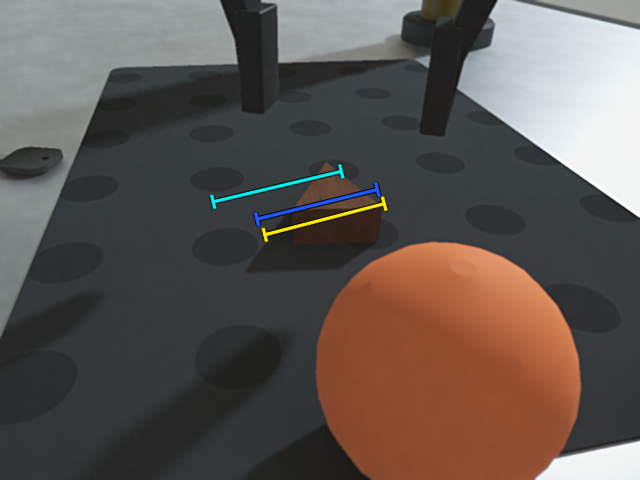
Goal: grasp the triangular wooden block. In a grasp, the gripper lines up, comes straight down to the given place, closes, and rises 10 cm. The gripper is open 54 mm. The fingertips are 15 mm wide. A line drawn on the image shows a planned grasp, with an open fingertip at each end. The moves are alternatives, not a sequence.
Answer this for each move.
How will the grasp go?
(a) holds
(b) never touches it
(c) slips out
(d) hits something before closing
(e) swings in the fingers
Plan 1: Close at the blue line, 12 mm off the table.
a
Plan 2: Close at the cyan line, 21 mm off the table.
b
